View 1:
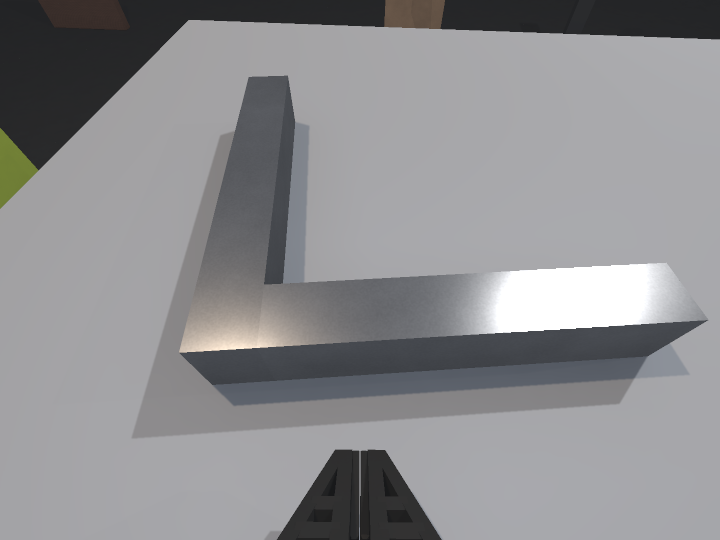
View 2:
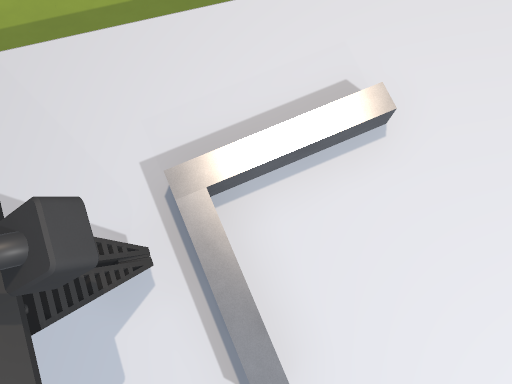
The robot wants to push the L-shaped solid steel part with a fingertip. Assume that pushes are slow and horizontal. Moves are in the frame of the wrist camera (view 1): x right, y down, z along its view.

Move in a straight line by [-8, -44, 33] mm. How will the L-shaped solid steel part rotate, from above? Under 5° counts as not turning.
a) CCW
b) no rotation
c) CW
b
